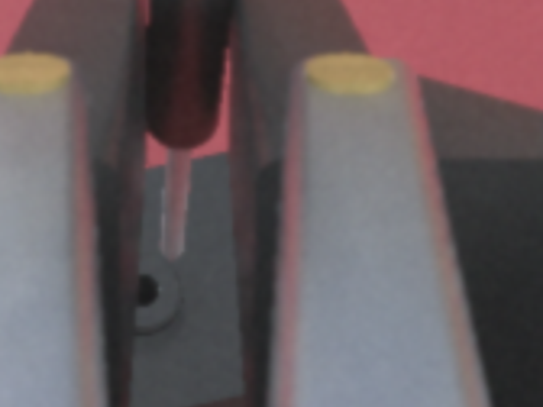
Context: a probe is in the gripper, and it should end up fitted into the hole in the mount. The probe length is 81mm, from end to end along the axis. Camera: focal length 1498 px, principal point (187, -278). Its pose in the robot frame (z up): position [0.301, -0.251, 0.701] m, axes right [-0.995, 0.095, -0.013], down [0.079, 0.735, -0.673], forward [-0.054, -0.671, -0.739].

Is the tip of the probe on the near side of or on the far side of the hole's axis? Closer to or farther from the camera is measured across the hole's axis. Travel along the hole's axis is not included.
Near side

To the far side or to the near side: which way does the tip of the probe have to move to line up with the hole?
Far side

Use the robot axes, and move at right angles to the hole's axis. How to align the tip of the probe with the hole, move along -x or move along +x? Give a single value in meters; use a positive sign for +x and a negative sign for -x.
0.0030

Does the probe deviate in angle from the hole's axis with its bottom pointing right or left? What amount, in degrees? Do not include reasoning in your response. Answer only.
3 deg left

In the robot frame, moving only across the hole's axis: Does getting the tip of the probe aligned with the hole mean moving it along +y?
No

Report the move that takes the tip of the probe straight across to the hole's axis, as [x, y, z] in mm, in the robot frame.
[3.0, -1.8, 0.0]

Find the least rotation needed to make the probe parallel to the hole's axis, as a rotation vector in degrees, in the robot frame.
[0, 3, 0]

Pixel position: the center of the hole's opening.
(142, 290)

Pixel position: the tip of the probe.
(170, 261)

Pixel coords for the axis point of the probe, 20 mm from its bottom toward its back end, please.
(177, 167)

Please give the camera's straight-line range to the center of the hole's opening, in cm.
16.6 cm

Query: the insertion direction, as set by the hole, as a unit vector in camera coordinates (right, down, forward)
[0.01, 0.67, 0.74]

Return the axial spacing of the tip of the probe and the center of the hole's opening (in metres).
0.0110

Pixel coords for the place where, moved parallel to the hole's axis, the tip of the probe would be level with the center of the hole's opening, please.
(173, 304)
